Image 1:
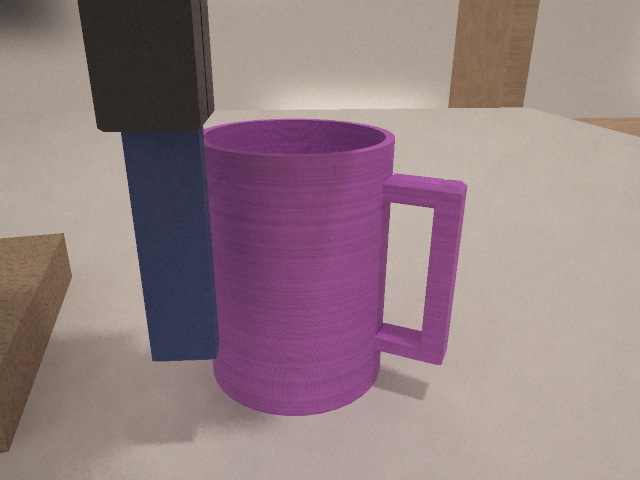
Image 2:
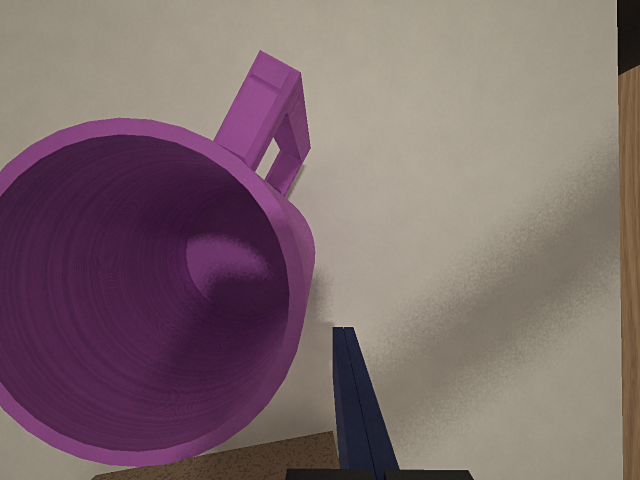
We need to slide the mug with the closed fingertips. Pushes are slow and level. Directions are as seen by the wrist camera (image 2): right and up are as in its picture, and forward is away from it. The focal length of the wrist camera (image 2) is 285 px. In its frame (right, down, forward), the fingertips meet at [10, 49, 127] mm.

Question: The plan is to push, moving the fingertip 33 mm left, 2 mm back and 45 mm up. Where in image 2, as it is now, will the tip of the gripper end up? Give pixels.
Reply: [268, 248]

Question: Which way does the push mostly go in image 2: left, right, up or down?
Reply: up

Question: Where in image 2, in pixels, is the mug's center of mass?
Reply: [229, 250]

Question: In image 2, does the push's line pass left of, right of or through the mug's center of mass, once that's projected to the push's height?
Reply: Right of it

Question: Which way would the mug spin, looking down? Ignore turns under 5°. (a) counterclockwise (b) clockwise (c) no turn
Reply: a

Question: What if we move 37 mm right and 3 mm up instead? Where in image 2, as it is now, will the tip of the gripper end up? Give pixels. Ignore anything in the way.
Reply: [426, 343]

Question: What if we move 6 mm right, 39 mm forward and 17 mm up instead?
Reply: [348, 294]
